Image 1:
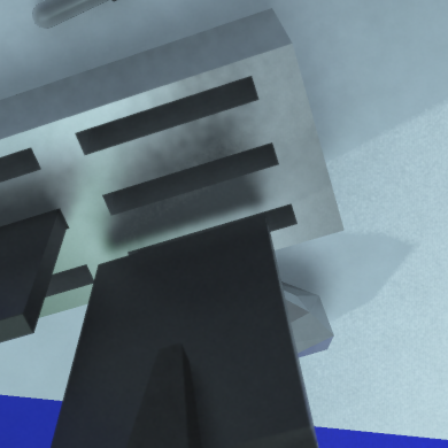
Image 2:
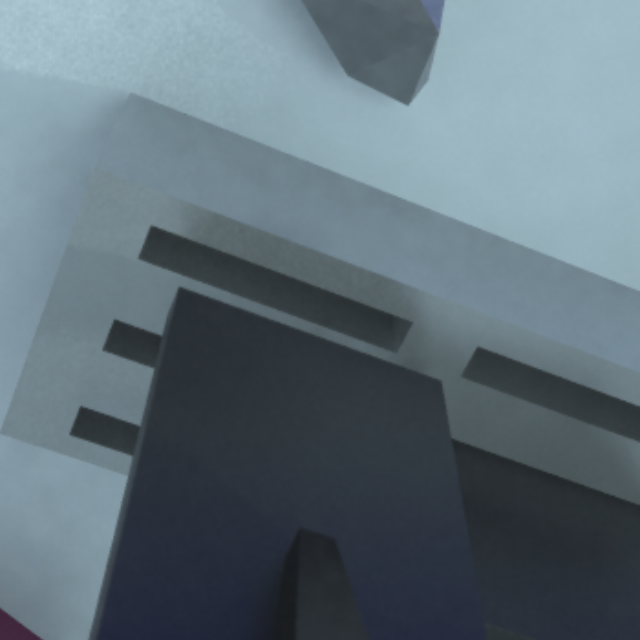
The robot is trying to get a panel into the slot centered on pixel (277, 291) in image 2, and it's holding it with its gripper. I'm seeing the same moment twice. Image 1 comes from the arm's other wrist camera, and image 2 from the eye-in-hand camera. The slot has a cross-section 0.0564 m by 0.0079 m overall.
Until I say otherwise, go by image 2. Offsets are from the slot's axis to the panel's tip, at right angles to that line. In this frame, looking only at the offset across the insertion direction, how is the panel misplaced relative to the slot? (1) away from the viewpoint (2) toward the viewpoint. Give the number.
1
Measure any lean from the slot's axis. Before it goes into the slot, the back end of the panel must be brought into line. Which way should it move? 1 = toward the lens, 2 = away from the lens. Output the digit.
1
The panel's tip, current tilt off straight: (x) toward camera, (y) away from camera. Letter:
x
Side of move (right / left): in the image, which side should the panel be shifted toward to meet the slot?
Left
